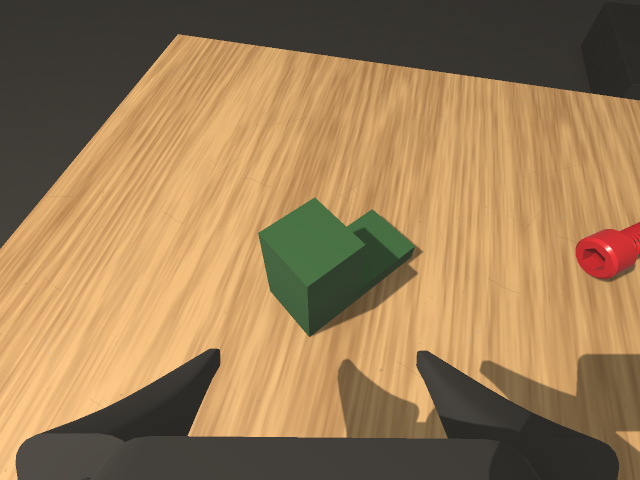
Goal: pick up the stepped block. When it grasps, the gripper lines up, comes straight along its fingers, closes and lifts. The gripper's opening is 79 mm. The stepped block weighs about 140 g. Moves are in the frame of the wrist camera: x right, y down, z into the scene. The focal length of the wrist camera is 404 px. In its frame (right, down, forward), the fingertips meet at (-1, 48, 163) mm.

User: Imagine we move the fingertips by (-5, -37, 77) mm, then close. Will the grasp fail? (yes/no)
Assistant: no

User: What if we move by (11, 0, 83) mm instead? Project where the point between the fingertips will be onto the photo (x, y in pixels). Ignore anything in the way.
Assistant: (337, 318)

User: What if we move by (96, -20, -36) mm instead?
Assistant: (624, 327)

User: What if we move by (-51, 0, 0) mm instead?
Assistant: (192, 357)

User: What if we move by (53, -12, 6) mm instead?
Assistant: (446, 325)
